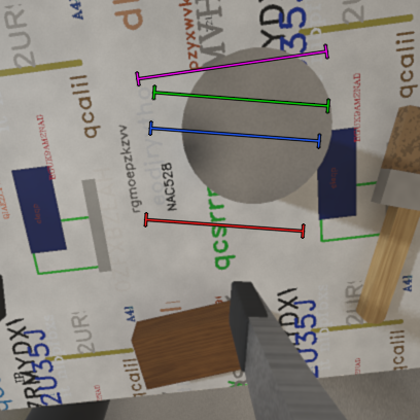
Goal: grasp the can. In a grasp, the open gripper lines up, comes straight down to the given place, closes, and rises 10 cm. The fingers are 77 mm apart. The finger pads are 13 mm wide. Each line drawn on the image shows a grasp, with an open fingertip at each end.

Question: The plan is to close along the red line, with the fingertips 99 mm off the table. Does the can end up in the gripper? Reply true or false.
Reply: false
